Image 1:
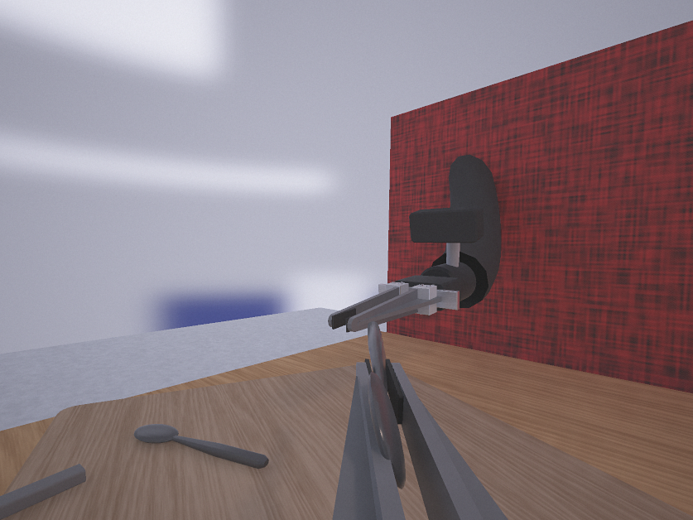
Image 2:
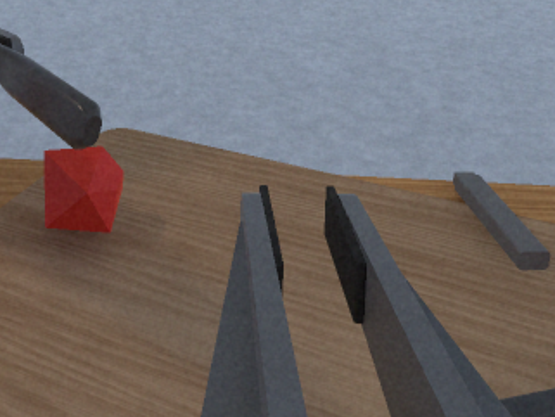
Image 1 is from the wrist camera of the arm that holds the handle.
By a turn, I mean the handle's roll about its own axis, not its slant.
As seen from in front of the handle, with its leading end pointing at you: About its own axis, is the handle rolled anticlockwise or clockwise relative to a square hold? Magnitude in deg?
Clockwise, 20°

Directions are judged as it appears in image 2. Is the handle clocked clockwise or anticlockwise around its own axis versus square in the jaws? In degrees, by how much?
Clockwise, 20°

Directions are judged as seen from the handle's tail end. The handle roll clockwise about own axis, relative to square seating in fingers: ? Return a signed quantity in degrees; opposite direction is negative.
-20
